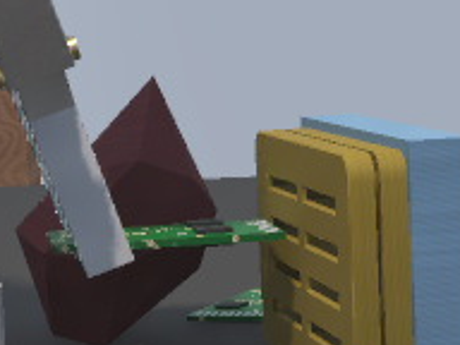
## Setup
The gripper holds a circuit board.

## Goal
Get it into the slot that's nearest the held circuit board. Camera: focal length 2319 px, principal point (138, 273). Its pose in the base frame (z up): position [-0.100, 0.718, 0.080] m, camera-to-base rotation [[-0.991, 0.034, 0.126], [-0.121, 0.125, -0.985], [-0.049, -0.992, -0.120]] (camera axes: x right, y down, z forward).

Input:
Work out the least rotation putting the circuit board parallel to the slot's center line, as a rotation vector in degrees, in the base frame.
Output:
[0, 0, 2]
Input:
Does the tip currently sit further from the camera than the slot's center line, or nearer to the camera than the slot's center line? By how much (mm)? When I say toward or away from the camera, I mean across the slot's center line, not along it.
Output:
Hard to tell from this view: probably between 3 mm nearer and 9 mm further. A closer look or another angle would help.
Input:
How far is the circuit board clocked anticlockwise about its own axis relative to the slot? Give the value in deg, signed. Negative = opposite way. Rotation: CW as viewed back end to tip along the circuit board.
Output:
0
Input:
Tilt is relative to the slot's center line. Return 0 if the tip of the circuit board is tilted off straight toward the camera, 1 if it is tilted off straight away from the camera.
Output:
0
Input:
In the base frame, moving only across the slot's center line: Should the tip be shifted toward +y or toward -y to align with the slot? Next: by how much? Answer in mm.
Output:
Can't tell exactly from this view: somewhere between 4 mm -y and 7 mm +y. A closer look or another angle would help.
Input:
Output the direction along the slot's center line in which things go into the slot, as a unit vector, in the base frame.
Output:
[-0.97, -0.26, 0.00]
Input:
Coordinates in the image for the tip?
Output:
(274, 229)
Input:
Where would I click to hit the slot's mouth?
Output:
(283, 229)
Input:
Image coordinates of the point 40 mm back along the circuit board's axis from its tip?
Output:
(83, 240)
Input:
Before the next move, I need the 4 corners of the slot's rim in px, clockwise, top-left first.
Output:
(270, 218), (297, 231), (298, 240), (270, 227)
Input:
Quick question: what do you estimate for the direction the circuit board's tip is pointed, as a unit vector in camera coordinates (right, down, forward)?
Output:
[0.99, -0.06, 0.10]
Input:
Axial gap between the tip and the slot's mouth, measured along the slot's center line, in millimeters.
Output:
2 mm
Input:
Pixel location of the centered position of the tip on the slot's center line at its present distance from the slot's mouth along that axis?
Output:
(275, 229)
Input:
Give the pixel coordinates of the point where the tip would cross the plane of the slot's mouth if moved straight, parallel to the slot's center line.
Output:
(282, 228)
